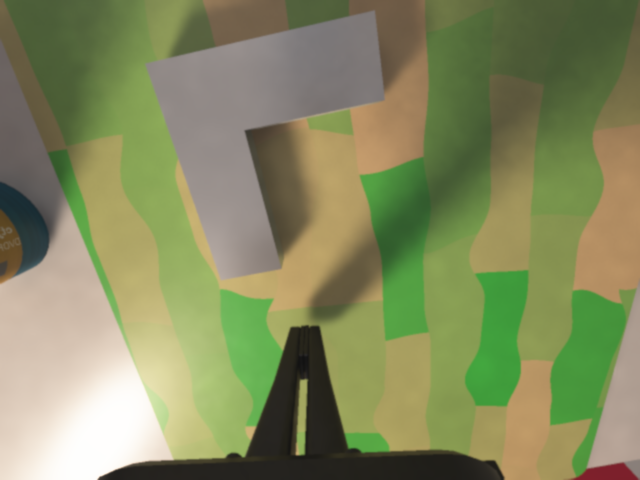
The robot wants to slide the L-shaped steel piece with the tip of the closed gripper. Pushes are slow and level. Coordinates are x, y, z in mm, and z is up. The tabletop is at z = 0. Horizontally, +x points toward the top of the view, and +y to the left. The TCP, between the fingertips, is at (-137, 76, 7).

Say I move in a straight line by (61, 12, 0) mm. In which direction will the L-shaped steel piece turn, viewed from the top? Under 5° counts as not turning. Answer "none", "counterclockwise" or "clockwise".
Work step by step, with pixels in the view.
The push goes from (305, 336) to (277, 231).
In the view, it goes mostly up.
The center of mass is at (254, 140).
The push's line passes through the center of mass.
Pushing up, through the center of mass, slides it with almost no turn.
Answer: none

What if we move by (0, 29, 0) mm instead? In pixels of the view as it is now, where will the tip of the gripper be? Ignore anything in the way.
(253, 336)
